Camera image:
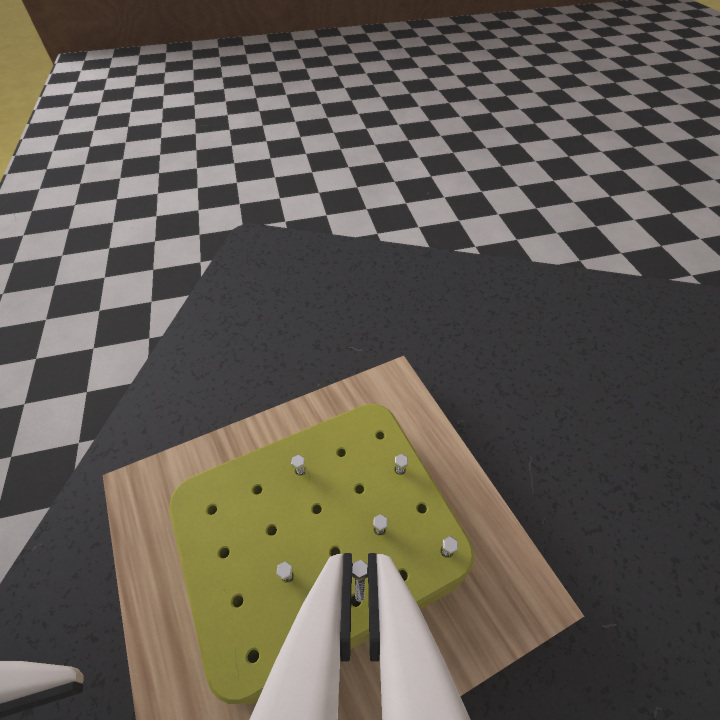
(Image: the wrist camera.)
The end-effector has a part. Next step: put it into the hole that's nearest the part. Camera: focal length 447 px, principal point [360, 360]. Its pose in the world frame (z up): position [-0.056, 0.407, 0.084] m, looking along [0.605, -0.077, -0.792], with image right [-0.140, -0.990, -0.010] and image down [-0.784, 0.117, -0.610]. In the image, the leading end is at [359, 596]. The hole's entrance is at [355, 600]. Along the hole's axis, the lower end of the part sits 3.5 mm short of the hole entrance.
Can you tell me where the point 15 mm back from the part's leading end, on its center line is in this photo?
[359, 579]
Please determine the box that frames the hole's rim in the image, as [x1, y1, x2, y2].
[350, 594, 361, 606]
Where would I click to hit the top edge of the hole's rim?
[355, 594]
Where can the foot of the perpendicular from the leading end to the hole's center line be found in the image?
[355, 598]
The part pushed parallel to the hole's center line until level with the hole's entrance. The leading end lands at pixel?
[359, 599]
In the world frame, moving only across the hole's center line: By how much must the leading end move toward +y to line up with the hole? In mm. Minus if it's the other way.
+1
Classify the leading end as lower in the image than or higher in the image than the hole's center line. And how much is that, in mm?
0 mm
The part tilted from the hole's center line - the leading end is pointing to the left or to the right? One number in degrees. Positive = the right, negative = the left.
-1
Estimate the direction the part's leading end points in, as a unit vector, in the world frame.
[-0.13, 0.03, -0.99]
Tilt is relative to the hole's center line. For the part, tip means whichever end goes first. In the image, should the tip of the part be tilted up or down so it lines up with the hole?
up
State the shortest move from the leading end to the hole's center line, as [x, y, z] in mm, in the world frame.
[-0.3, 1.4, 0.0]
